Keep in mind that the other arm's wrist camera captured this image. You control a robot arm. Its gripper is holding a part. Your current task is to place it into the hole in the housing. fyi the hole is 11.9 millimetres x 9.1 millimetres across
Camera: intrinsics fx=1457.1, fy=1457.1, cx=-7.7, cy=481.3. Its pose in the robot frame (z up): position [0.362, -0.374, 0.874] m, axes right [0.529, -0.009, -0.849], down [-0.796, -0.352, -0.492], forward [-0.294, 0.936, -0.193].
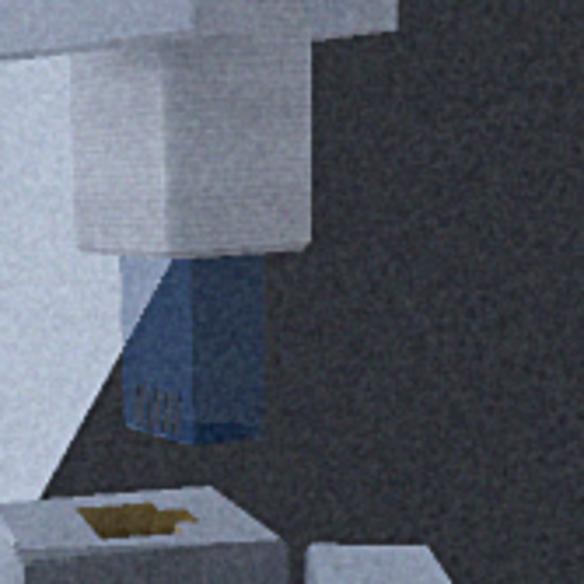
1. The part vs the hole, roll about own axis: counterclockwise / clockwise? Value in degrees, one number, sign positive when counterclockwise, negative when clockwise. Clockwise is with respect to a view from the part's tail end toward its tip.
16.1
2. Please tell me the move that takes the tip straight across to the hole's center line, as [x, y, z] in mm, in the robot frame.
[-3.3, 0.1, 4.6]
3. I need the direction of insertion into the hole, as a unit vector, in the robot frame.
[-0.81, -0.15, -0.57]
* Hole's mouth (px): [127, 520]
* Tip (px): [192, 432]
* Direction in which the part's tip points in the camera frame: [0.05, 0.98, 0.21]
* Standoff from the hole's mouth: 7 mm
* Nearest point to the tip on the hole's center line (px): [124, 435]
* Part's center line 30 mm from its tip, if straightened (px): [182, 60]
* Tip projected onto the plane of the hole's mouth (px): [194, 516]
